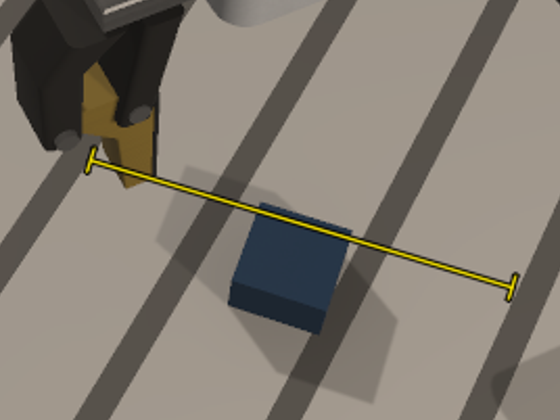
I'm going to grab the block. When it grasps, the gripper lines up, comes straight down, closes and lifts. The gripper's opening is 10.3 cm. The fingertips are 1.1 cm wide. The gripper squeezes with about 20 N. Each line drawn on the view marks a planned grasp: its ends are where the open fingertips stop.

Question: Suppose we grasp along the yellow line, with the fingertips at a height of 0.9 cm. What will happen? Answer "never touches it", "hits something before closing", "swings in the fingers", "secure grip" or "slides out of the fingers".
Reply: secure grip
